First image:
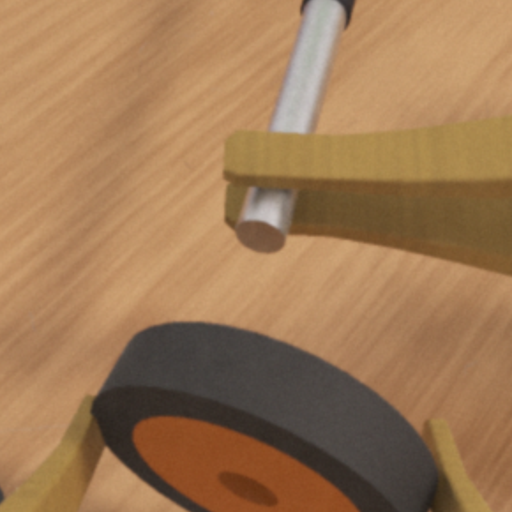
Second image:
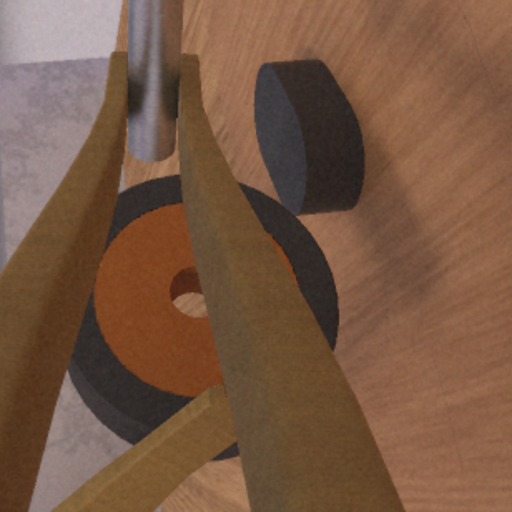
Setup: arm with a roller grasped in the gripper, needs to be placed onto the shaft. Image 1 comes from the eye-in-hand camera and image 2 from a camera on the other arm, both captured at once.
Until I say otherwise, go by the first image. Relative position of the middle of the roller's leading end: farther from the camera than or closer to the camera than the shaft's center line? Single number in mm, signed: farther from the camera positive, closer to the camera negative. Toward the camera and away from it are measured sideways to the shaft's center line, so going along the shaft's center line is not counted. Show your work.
The first image: leading end at (278,426), shaft at (260,237)
The second image: leading end at (196,291), shaft at (151,145)
Let g be the gap along the axis, d the offset away from the first image's camera, and s the offset to the right in the first image
s ≈ 10.3 mm
In the first image it looks 26.2 mm out along the axis: 0.8 g + 0.6 d - 0.03 s = 26.2
In the second image it looks 9.0 mm across the axis (right is positive): 0.99 d + 0.11 s = 9.0
Solving: g = 27.2 mm, d = 7.9 mm
Answer: 7.9

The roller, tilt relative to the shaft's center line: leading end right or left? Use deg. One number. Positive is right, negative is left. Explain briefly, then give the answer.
Leading end at (278,426)
10 mm back along its center line: (251,481)
If it were straight, that would be at (263,485)
The difference has a component of 12.4 px left
At about 6.76 px/mm, that's 12.4 / 6.76 = 1.8 mm
Its back end leans asin(1.8 / 10) = 10° that way, so its leading end points right
Answer: 10
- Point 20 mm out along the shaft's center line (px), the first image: (229,343)
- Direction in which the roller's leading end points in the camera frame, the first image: [0.39, -0.82, 0.41]
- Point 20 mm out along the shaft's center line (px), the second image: (149,223)
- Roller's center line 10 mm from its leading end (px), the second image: (193,314)
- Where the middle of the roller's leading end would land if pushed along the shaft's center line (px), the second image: (206,187)
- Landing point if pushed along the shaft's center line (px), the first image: (313,282)
